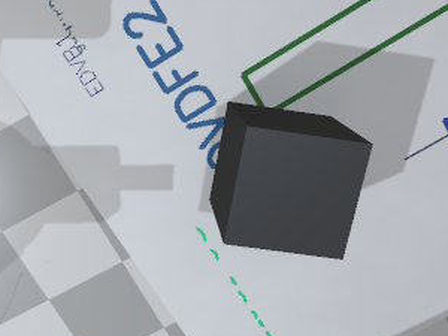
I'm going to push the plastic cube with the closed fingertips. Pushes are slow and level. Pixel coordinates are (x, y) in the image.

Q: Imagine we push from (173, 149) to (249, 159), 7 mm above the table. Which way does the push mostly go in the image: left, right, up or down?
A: right

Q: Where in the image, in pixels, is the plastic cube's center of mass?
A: (281, 175)

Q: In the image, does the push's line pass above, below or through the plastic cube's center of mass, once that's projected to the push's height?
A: Through it

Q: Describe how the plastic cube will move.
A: It slides along with almost no turn.
